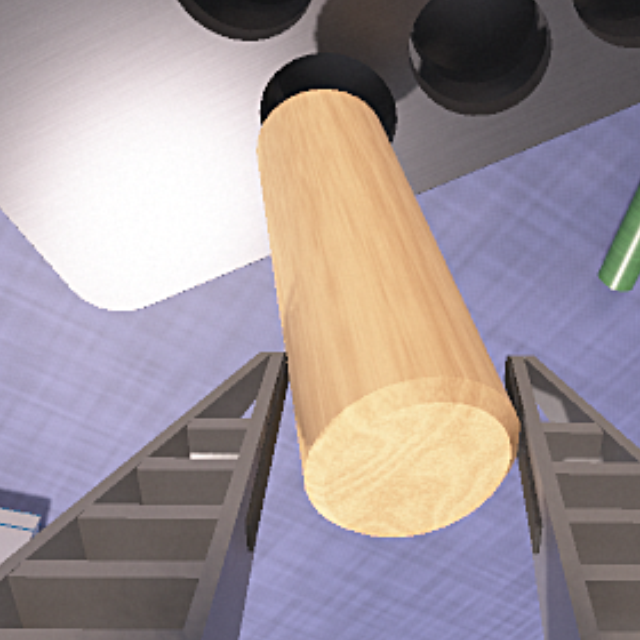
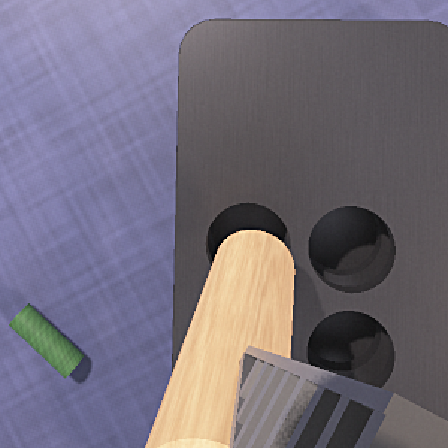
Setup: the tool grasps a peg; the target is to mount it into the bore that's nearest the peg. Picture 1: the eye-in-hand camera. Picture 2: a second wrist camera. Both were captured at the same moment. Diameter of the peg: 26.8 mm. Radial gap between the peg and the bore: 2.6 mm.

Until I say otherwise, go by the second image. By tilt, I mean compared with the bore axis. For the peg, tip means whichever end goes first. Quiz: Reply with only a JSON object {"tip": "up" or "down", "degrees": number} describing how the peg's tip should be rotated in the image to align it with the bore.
{"tip": "down", "degrees": 11.6}
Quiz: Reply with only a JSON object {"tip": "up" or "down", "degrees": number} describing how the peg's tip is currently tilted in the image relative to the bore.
{"tip": "up", "degrees": 11.6}
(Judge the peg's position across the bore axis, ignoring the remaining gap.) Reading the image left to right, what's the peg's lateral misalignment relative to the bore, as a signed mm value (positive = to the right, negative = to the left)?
+2.3 mm
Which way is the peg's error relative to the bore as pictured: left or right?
Right
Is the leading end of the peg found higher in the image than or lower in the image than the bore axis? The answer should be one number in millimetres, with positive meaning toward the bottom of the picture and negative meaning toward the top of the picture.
1.3
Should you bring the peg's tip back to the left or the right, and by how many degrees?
The left, 6.3°
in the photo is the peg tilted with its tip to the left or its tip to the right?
right
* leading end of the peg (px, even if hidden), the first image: [320, 145]
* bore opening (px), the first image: [328, 118]
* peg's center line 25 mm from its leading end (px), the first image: [338, 205]
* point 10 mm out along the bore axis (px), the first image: [324, 137]
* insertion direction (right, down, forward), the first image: [-0.01, -0.52, 0.86]
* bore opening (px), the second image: [247, 245]
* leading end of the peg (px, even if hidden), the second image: [254, 264]
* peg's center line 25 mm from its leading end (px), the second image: [245, 307]
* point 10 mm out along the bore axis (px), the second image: [247, 253]
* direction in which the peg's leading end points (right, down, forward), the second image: [0.18, -0.17, 0.97]
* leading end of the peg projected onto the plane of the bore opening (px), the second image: [254, 249]
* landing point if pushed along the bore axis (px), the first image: [328, 107]
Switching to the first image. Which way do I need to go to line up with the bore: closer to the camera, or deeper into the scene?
Deeper into the scene.
